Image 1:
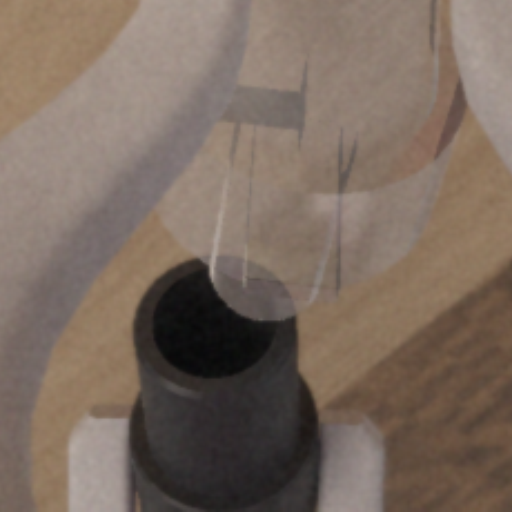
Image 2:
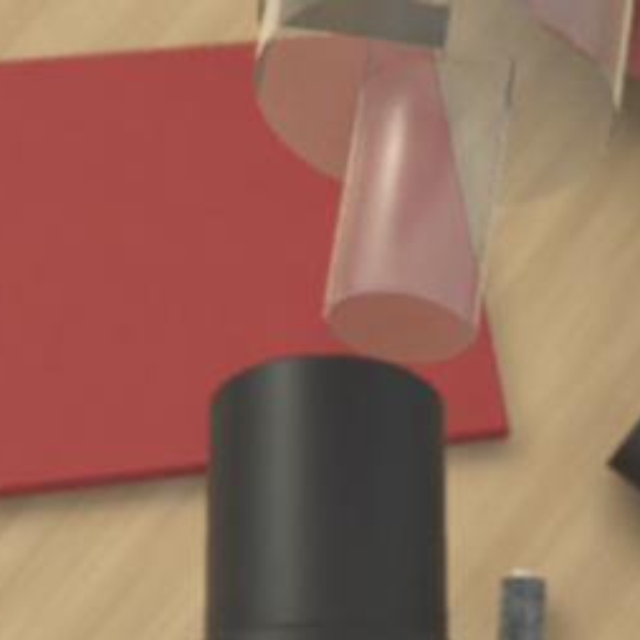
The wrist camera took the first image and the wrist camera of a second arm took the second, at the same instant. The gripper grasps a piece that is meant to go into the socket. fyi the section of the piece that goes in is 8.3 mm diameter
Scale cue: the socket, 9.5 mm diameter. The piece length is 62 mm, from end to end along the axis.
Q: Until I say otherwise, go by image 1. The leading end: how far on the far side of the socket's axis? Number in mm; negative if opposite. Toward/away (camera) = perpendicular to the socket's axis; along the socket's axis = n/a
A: 0.5

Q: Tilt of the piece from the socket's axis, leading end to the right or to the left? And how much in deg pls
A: 8.7° left

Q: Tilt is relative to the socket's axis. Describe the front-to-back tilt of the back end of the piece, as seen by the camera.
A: Leaning toward the camera

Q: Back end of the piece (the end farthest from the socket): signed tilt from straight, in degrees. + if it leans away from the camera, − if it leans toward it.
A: -1.8°

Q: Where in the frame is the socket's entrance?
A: (214, 321)

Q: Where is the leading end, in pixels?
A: (265, 273)

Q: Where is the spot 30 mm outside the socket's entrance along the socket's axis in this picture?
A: (191, 51)

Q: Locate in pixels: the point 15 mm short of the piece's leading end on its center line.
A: (293, 147)

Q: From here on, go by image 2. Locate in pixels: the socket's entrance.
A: (326, 403)

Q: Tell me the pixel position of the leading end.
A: (398, 328)

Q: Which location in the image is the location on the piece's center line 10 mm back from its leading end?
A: (424, 164)

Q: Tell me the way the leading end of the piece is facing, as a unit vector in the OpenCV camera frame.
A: [-0.15, 0.96, -0.23]

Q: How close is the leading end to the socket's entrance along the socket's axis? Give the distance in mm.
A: 4.9 mm

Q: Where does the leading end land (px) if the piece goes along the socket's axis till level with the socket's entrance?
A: (399, 412)

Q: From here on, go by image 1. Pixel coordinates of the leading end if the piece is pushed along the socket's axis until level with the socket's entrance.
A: (267, 311)
